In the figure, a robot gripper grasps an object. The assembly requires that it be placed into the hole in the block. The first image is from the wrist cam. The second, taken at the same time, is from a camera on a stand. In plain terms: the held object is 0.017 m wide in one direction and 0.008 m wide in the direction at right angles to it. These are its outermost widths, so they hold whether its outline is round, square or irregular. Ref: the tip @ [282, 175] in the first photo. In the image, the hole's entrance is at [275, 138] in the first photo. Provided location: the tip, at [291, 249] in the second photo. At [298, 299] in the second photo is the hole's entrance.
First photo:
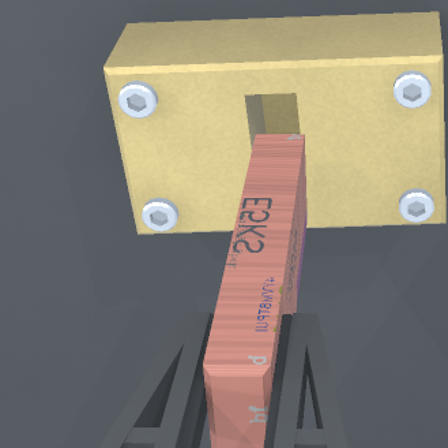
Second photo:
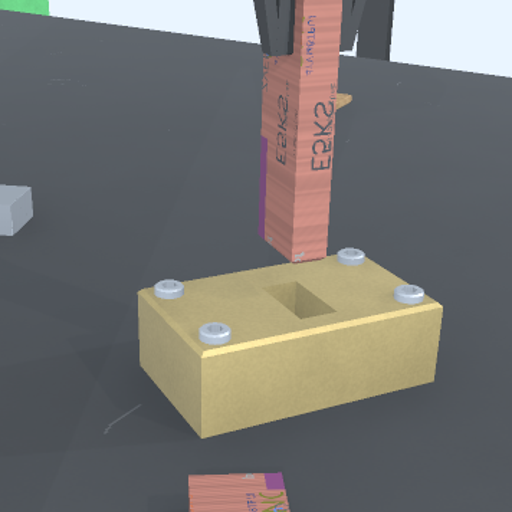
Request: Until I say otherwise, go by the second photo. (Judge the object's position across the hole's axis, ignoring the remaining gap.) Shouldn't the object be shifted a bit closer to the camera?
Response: No
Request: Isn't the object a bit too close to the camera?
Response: Yes
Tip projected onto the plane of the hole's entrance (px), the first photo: [289, 138]
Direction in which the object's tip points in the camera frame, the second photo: [-0.01, 0.89, 0.46]
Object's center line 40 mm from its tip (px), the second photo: [299, 58]
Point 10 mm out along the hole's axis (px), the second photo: [300, 257]
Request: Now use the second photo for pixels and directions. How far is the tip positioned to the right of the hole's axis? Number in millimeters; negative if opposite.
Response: -2.1
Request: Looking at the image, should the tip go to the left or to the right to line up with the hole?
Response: Right
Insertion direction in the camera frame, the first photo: [-0.01, -0.51, 0.86]
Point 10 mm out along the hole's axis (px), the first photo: [269, 168]
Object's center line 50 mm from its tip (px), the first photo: [246, 386]
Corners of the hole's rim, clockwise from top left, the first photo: [244, 94], [296, 93], [305, 180], [255, 182]
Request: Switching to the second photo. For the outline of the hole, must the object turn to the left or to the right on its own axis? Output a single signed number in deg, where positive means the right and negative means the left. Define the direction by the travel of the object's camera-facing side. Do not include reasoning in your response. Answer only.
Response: 3.4
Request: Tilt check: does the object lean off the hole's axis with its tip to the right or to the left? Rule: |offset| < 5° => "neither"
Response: neither
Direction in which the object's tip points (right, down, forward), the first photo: [-0.01, -0.51, 0.86]
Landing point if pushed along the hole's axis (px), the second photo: [288, 301]
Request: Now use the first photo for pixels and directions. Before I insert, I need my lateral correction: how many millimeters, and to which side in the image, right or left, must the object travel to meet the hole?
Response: 2.4 mm, left
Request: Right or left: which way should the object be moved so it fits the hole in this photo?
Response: left
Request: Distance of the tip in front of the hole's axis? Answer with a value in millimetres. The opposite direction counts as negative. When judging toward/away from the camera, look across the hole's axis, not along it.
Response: 0.6
